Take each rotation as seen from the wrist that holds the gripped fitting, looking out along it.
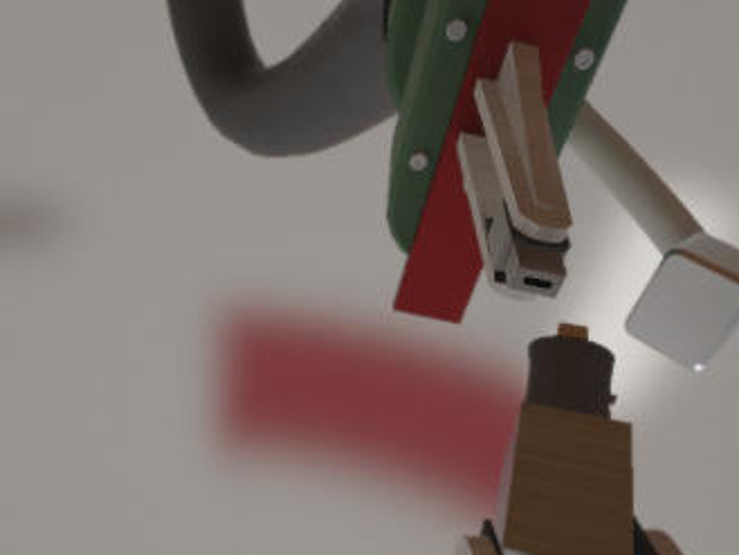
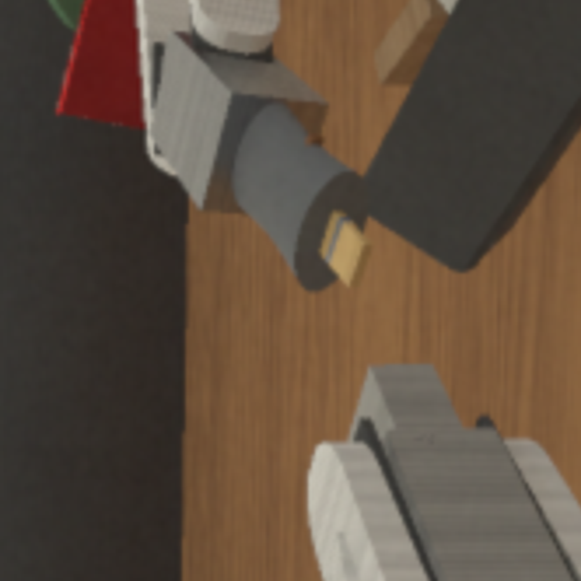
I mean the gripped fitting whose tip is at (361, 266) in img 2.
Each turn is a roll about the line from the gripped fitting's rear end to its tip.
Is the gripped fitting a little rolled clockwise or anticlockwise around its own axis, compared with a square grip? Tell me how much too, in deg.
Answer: 2 deg anticlockwise
